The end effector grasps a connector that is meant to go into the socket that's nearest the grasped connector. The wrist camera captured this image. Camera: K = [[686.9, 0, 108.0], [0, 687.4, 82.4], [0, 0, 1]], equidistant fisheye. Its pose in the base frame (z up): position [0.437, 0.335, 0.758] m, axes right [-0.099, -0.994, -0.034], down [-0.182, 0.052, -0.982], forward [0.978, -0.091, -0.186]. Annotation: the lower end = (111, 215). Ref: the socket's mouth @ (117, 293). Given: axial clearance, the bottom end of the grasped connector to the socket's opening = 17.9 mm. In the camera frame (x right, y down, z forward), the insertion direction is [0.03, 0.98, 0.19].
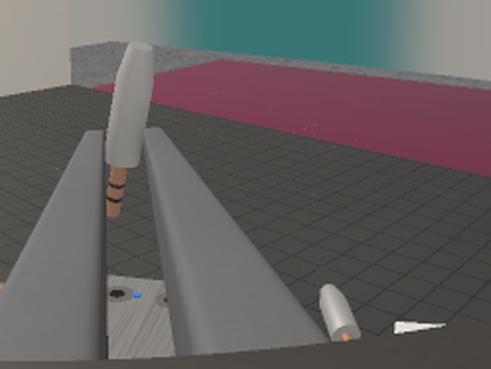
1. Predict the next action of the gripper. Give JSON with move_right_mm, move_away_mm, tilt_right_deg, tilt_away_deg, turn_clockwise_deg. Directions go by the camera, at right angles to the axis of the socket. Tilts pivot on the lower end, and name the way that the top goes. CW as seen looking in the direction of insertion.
{"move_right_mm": 0.7, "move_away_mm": -4.3, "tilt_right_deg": -11, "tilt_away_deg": 8, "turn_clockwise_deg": 0}
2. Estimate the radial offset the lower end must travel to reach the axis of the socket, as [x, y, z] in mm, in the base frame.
[-4.4, -0.3, 0.0]
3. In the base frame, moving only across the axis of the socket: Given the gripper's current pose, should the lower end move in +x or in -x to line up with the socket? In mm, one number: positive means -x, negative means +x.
4
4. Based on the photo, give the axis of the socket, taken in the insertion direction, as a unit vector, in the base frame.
[0.00, 0.00, -1.00]
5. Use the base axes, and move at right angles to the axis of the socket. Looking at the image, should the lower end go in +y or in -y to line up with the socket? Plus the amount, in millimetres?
0 mm
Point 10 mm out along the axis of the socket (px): (116, 254)
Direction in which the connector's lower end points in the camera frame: [-0.15, 0.93, 0.32]
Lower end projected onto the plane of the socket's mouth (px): (113, 285)
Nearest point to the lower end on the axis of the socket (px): (114, 222)
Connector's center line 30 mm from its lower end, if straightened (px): (106, 84)
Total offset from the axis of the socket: 4 mm
